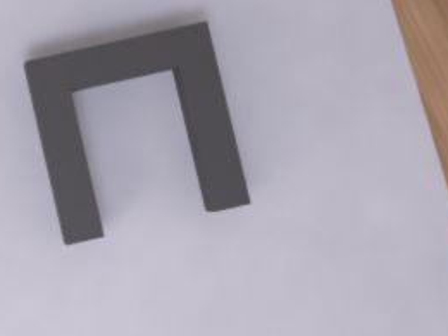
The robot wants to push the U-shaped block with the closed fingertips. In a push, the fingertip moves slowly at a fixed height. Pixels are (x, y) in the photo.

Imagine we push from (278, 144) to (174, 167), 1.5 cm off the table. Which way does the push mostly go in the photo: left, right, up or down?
left

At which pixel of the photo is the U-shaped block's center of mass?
(130, 116)

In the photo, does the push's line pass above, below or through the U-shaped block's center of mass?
Below it

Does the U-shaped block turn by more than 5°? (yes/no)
yes
